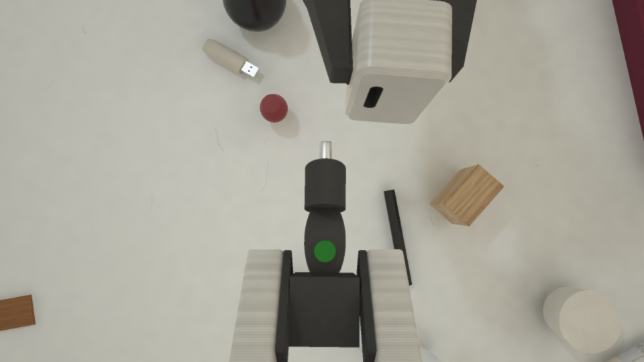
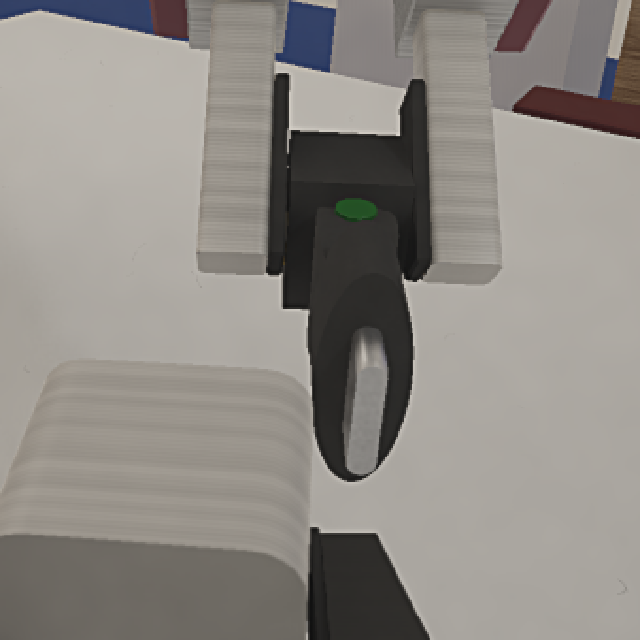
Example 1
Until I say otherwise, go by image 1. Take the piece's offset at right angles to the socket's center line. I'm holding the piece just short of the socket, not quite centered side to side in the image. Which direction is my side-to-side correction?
Rightward.
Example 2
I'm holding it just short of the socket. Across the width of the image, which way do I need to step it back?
To the right.
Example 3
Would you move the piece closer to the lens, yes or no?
Yes
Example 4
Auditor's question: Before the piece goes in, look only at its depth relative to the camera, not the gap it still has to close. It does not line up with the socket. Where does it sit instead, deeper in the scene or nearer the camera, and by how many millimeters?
Deeper in the scene, 2.3 mm
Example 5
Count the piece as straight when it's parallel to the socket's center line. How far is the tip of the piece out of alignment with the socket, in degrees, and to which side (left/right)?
3 degrees, left
